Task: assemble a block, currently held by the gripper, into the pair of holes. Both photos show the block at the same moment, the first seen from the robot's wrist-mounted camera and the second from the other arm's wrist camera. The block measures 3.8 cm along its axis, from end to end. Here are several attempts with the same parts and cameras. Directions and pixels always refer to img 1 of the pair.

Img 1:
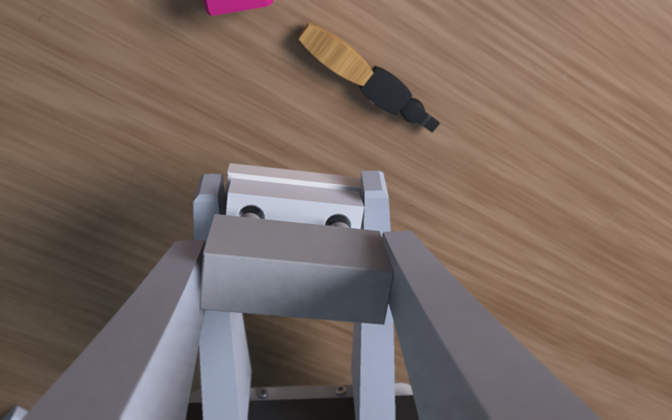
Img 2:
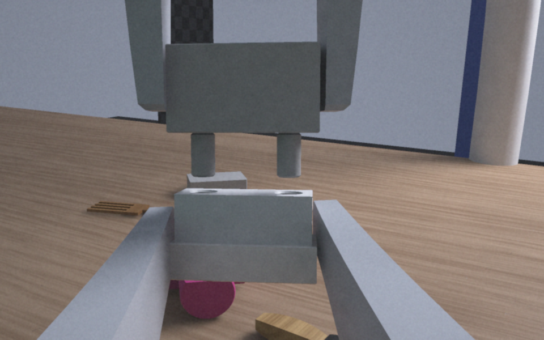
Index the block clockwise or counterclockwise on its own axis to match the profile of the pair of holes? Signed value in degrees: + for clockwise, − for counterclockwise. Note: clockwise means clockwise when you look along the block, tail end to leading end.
0
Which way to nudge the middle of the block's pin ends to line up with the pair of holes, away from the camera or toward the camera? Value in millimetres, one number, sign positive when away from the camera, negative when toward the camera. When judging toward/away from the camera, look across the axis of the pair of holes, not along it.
-0.1
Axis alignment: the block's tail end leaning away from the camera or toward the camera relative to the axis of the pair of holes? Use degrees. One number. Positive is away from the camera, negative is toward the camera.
0
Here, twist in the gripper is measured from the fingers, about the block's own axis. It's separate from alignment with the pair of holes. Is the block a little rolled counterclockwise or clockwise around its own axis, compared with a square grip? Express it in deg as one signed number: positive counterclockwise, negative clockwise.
-9

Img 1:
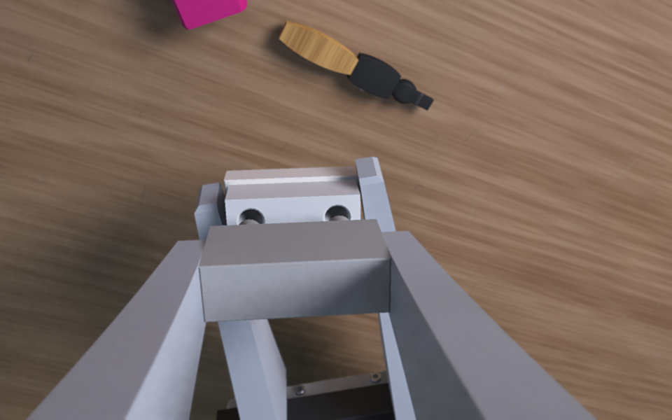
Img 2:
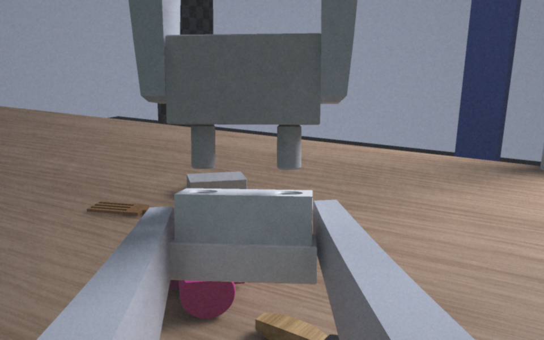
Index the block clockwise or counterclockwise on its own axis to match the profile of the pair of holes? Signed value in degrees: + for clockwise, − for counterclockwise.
0
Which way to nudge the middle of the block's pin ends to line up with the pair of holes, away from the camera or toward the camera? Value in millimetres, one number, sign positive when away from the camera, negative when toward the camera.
0.0
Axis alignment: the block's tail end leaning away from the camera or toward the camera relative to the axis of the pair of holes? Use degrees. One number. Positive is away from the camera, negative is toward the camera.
0
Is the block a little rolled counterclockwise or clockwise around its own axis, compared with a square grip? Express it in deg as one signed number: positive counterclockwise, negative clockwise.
0

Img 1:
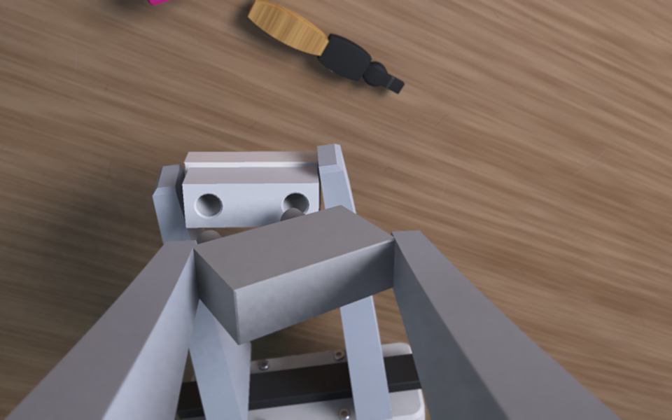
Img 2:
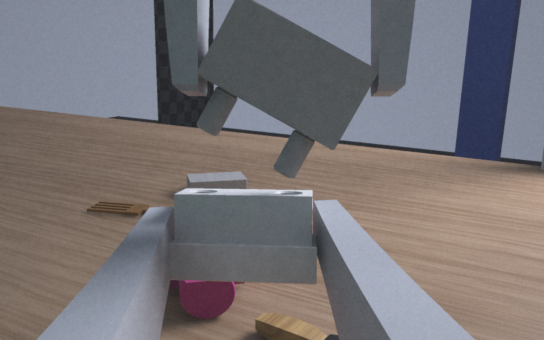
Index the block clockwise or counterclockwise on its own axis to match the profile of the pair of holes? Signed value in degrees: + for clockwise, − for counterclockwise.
2
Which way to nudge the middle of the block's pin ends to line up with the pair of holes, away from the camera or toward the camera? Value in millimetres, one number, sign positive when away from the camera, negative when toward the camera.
-2.1
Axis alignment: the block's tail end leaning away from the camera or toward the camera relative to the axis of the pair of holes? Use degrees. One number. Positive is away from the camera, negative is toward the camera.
-5
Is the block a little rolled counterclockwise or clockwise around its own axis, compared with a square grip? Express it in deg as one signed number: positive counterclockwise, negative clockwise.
0
